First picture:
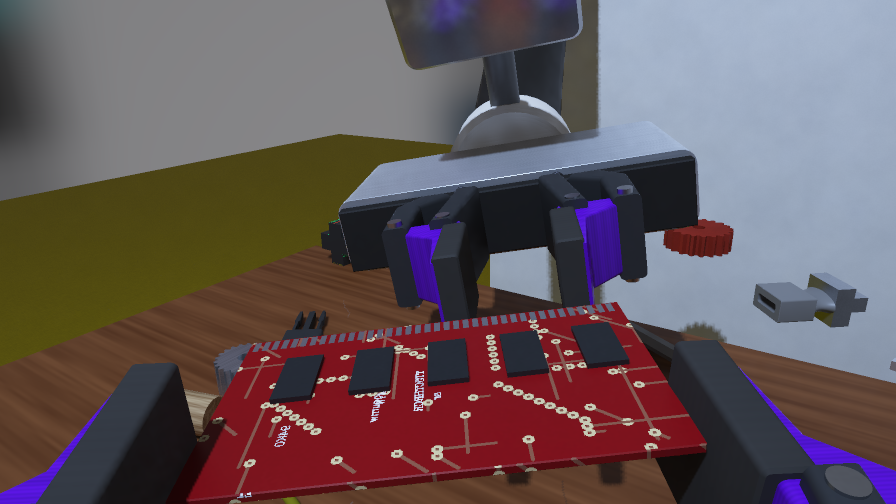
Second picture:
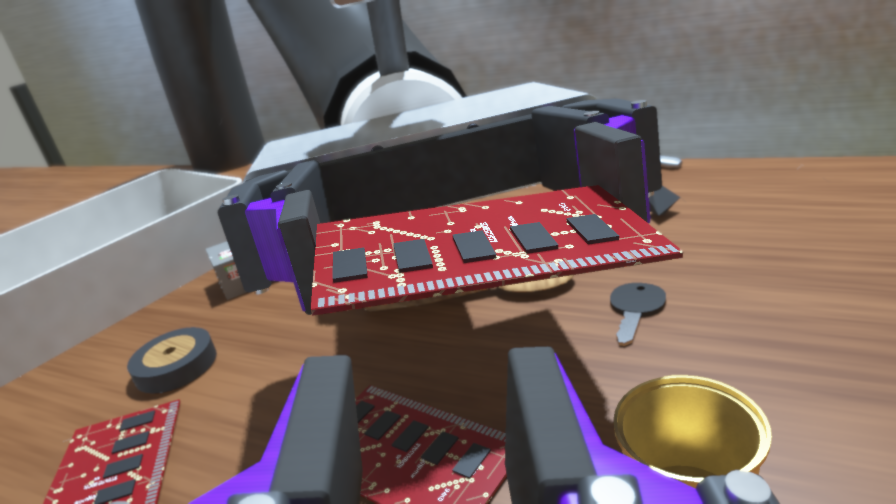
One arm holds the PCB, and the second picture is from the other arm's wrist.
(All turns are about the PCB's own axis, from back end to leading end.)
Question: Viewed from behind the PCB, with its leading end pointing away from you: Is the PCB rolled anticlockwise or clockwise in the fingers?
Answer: Anticlockwise
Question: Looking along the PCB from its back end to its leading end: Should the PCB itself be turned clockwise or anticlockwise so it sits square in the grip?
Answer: Clockwise
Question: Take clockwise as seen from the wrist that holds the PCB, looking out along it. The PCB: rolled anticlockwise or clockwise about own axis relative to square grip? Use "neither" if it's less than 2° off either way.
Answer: Anticlockwise
